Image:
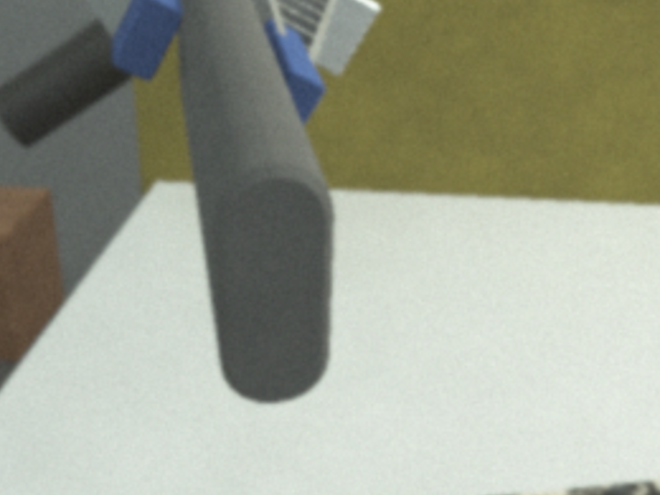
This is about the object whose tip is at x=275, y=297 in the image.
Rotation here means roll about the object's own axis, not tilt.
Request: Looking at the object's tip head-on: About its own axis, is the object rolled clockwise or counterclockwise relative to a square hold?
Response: Counterclockwise
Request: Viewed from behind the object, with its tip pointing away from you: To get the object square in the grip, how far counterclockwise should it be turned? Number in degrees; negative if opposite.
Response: 30
